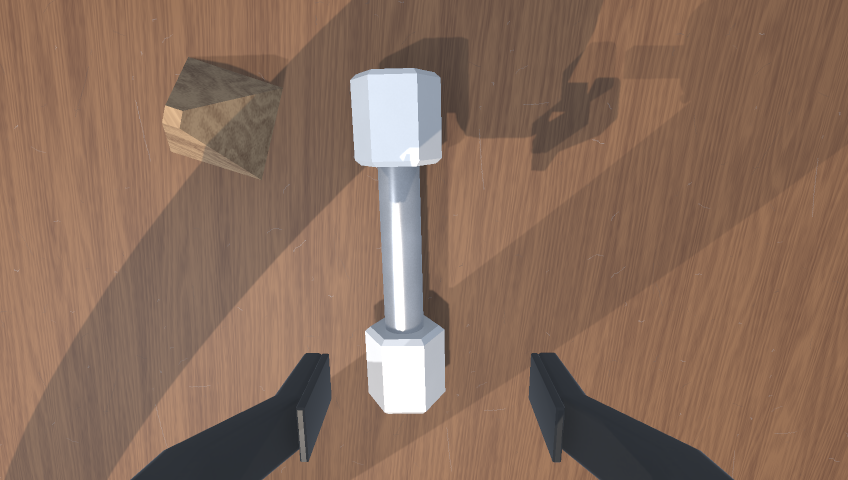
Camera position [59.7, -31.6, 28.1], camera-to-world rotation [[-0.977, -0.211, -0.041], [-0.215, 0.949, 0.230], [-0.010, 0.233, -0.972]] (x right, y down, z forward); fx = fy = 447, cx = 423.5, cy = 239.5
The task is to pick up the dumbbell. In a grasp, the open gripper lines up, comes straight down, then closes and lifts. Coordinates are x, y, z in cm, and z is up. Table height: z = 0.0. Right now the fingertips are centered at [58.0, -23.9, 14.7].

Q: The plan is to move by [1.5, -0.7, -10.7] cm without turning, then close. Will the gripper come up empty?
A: Yes

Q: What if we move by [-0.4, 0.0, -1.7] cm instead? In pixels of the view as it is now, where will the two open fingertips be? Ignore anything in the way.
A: [351, 354] and [530, 353]

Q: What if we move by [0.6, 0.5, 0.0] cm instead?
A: [310, 384] and [507, 383]

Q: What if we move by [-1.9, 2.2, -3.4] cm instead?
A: [383, 387] and [541, 387]

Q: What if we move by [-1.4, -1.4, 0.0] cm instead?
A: [381, 348] and [583, 347]
